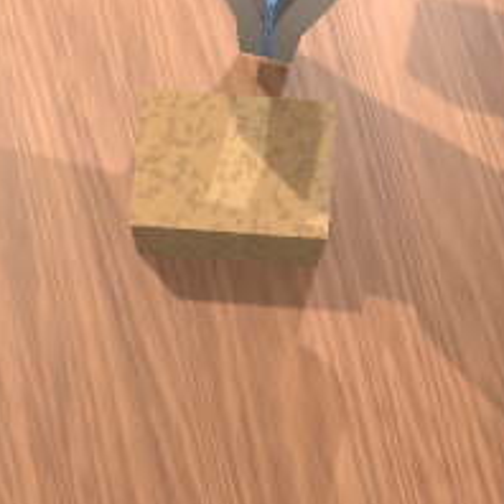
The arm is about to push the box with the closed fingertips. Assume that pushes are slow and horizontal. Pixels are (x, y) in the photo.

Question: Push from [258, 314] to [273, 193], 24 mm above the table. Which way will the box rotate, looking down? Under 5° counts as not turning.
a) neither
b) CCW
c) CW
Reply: b

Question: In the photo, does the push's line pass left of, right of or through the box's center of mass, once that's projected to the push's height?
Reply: Right of it

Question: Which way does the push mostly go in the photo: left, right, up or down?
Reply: up
